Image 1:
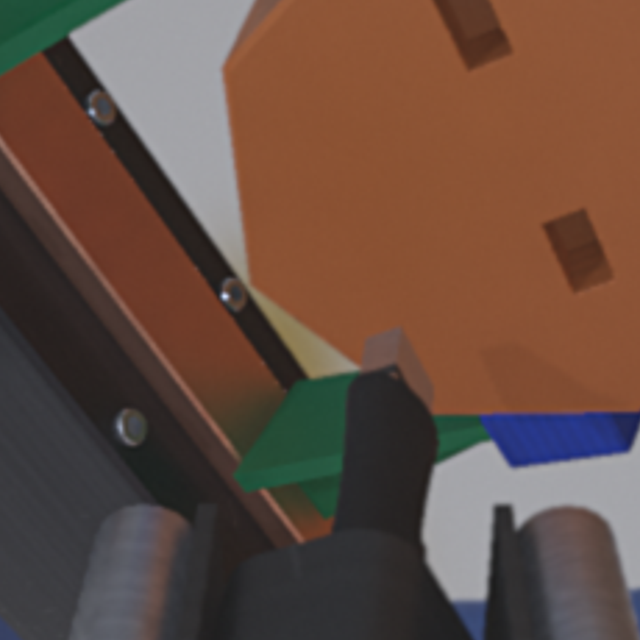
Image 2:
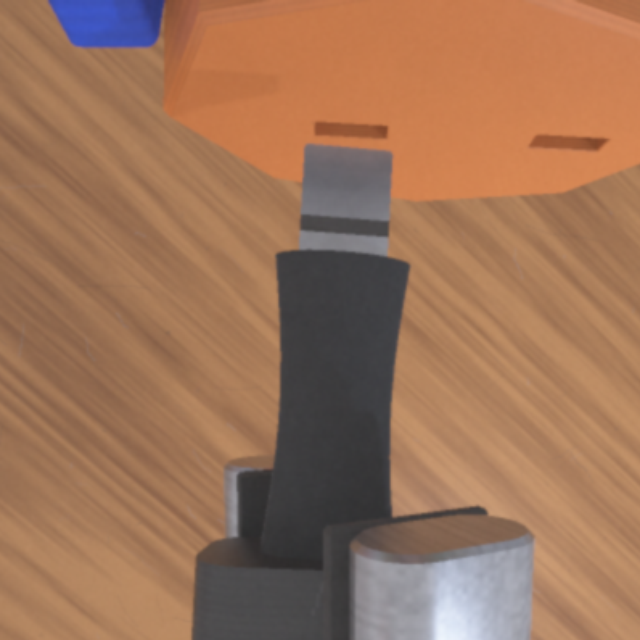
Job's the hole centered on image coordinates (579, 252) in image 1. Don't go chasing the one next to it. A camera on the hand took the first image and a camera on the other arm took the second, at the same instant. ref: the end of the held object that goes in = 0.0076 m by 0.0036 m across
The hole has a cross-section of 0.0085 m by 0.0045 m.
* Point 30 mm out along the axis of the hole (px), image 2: (343, 393)

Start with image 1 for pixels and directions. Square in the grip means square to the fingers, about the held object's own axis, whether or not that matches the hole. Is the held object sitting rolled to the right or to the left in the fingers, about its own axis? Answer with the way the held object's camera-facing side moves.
Left
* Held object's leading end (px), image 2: (349, 154)
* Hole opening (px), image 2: (350, 131)
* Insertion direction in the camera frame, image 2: [0.03, -1.00, -0.06]
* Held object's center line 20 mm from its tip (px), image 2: (337, 379)
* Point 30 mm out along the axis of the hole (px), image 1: (609, 435)
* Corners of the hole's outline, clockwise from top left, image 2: (311, 121), (387, 126), (386, 140), (314, 136)
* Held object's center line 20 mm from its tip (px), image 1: (382, 502)

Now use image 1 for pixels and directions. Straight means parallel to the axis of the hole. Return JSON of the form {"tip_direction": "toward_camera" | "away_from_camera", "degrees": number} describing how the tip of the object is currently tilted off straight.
{"tip_direction": "toward_camera", "degrees": 3}

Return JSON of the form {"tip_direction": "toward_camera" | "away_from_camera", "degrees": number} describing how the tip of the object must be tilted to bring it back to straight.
{"tip_direction": "away_from_camera", "degrees": 3}
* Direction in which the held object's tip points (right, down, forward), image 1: [0.10, -0.67, 0.74]

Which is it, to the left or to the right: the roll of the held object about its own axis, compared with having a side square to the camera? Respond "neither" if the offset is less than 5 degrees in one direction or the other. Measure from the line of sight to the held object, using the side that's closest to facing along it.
Left

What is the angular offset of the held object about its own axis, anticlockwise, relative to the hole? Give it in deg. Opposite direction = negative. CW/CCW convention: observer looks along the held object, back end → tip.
-1

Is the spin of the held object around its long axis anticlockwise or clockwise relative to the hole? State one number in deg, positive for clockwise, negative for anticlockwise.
1

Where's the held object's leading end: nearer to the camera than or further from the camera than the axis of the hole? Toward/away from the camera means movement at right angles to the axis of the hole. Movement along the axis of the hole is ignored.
Further
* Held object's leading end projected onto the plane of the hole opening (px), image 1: (403, 314)
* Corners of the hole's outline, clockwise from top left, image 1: (541, 225), (584, 208), (616, 279), (574, 295)
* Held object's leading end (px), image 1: (400, 361)
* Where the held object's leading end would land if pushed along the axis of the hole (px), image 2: (351, 54)

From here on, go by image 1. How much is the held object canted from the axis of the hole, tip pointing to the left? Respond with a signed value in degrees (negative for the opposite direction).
-2

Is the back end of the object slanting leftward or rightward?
It slants leftward.

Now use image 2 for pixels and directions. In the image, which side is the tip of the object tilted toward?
Right

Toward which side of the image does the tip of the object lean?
Right
